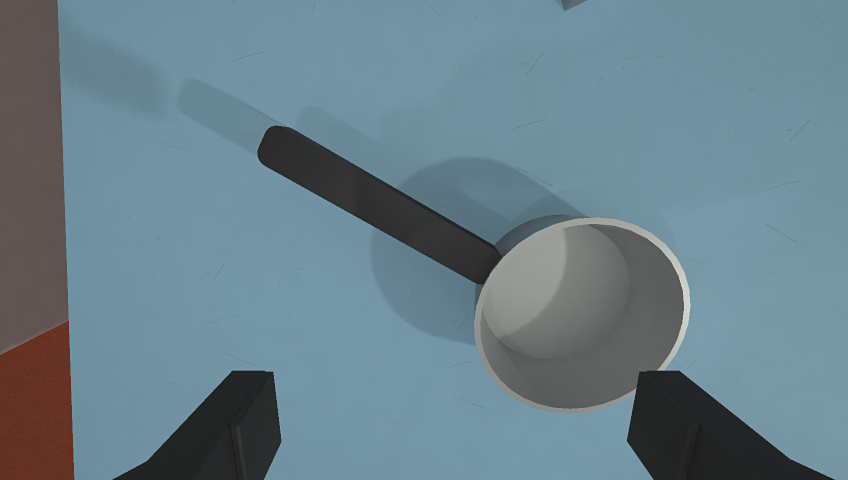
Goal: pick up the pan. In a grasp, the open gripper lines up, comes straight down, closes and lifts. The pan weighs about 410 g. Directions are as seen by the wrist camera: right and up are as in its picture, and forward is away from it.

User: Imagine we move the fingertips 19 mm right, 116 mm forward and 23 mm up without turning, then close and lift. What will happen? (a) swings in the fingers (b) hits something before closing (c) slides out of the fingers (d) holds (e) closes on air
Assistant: a
